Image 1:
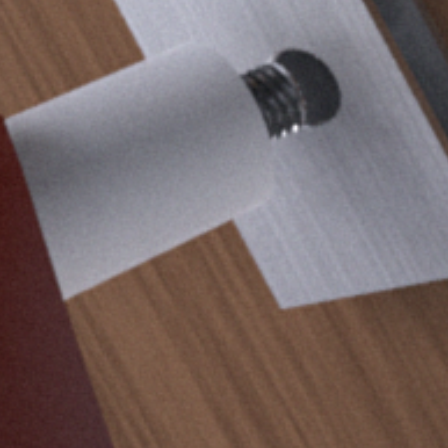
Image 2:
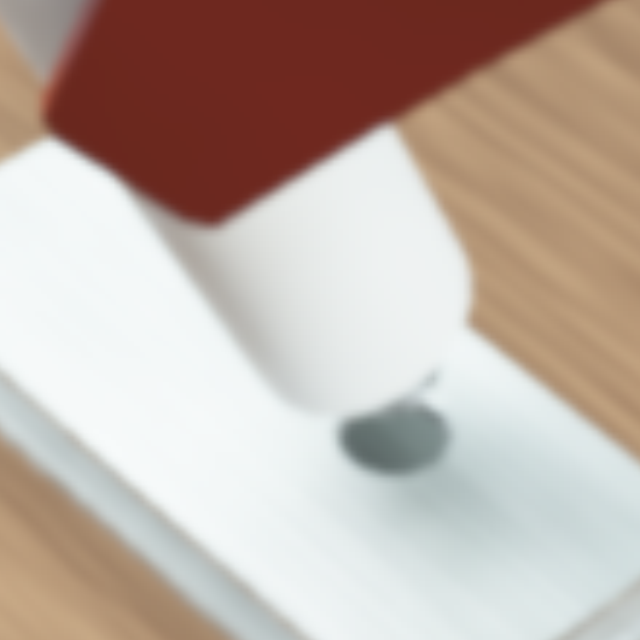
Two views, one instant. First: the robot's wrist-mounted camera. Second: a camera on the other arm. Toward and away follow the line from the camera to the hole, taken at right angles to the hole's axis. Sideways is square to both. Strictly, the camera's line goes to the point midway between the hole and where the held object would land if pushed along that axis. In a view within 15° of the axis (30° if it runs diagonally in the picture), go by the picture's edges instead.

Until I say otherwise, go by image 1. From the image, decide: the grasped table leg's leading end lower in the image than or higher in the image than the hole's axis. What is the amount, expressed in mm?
Higher, 0.7 mm

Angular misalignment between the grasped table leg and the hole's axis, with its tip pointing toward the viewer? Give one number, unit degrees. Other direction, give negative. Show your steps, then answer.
If it were straight, the grasped table leg would be seen about 41° from end-on
It's seen about 61° from end-on
Its tail end leans 61 - 41 = 20° away from the viewer, so its tip points toward the viewer
Answer: 20

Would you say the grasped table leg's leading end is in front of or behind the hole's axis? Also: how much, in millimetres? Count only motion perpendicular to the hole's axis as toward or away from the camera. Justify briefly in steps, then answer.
Image 1: tip at (284, 94), hole at (301, 89)
Image 2: tip at (396, 375), hole at (393, 431)
Let g be the gap along the axis, d the offset away from image 1's camera, and s the offset downward in image 1
s ≈ -0.7 mm
In image 1 it looks 2.2 mm out along the axis: 0.64 g + 0.77 d = 2.2
In image 2 it looks 5.4 mm out along the axis: 0.71 g - 0.56 d - 0.42 s = 5.4
Solving: g = 5.7 mm, d = -1.9 mm
Answer: In front, 1.9 mm
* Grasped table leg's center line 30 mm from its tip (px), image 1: (89, 183)
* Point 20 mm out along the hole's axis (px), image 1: (219, 150)
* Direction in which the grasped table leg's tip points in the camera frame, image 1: [0.88, -0.35, 0.34]
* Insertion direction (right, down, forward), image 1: [0.66, -0.35, 0.67]
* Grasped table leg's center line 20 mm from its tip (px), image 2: (315, 248)
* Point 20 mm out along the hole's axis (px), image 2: (387, 273)
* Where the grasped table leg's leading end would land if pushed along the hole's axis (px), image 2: (397, 417)
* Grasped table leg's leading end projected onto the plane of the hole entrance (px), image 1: (306, 78)
